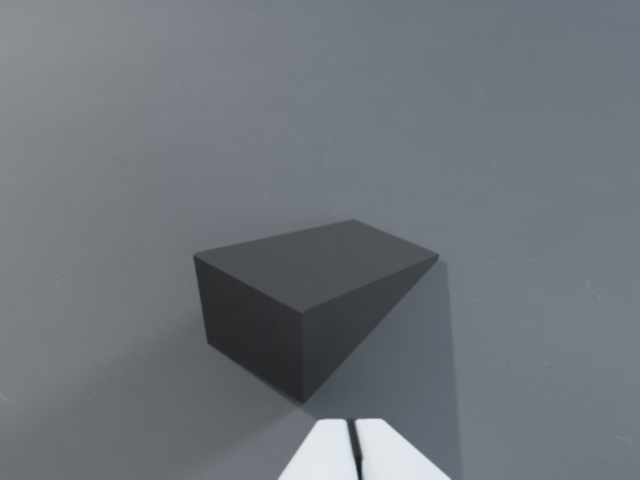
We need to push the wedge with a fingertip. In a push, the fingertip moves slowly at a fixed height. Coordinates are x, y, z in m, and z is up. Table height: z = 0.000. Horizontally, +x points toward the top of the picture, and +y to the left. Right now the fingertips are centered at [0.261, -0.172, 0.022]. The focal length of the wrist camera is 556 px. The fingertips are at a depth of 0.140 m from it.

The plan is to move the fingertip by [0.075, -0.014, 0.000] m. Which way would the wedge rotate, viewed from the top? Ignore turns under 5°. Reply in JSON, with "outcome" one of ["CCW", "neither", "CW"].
{"outcome": "CCW"}

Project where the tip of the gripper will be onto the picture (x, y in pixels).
[380, 260]

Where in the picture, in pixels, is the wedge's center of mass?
[312, 289]
